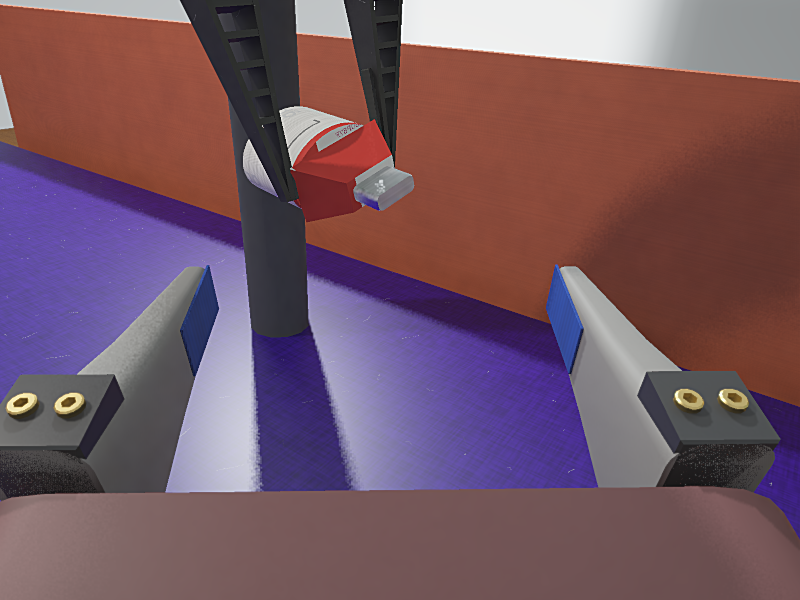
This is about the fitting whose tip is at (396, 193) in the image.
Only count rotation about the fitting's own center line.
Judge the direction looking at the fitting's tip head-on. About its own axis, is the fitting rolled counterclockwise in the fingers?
Yes
